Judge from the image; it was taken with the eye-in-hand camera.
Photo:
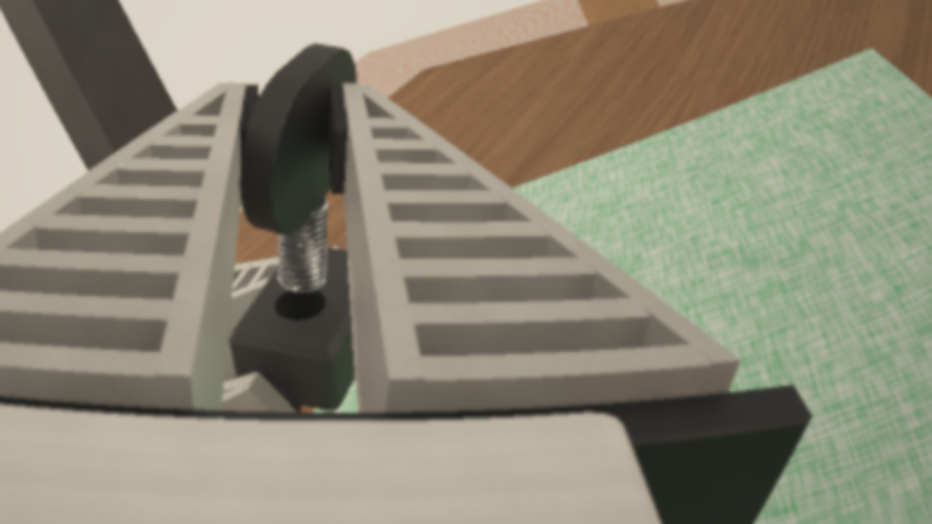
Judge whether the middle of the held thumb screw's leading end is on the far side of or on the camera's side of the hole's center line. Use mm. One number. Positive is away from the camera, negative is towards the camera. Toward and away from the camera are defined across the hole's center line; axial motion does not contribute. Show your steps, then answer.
Tip at (301,279), hole at (300,303)
Gap along the axis ≈ 5.6 mm
Pushed straight in, it lands at (304,300)
Its miss has a component of 2.9 px away from the camera
Scale that way ≈ 2.95 px/mm
Offset = 2.9 / 2.95 = 1.0 mm
Answer: 1.0

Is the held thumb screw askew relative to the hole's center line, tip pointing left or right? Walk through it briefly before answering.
Tip at (301,279)
30 mm back along its center line: (304,151)
If it were straight, that would be at (285,153)
The difference has a component of 19.6 px right
At about 5.3 px/mm, that's 19.6 / 5.3 = 3.7 mm
Its tail end leans asin(3.7 / 30) = 7° that way, so its tip points left
Answer: left

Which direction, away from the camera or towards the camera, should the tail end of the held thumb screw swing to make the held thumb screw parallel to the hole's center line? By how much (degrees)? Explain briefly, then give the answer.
Tip at (301,279)
30 mm back along its center line: (304,151)
If it were straight, that would be at (285,153)
The difference has a component of 0.0 px away from the camera
At about 2.53 px/mm, that's 0.0 / 2.53 = 0.0 mm
Its tail end leans asin(0.0 / 30) = 0° that way
Answer: 0°
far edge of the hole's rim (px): (298,287)
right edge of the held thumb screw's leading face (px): (324,278)
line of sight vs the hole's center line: 51°
